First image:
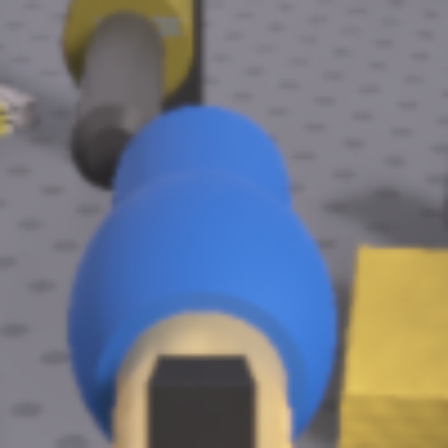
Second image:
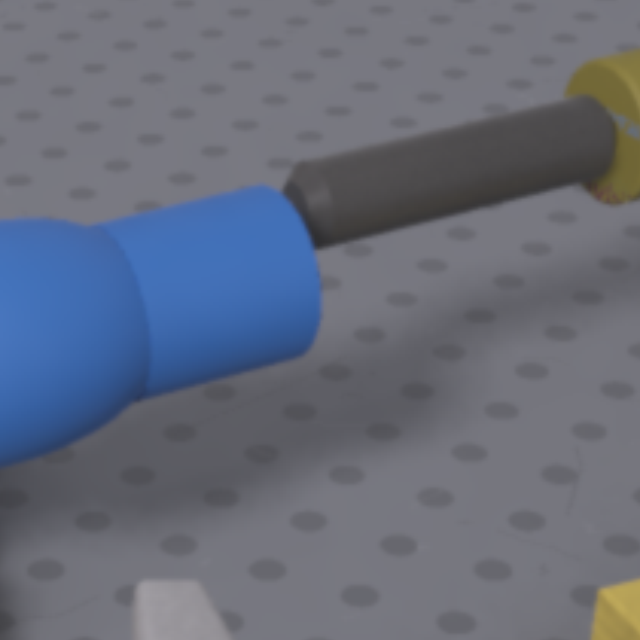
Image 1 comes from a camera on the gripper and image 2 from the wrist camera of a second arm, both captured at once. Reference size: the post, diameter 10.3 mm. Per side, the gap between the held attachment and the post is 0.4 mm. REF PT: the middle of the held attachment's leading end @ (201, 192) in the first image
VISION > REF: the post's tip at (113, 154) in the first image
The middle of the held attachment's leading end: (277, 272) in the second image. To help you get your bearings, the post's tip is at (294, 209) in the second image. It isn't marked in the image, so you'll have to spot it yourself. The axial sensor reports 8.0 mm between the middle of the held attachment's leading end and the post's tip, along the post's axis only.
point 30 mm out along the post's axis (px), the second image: (57, 268)
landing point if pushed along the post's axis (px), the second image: (340, 256)
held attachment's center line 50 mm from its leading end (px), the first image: (201, 395)
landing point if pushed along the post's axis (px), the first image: (201, 167)
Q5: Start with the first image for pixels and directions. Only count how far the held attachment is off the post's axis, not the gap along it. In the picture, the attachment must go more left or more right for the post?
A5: More left
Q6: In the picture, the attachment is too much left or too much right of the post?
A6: Too much right
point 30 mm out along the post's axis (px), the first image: (101, 255)
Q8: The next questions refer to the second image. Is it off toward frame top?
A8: No
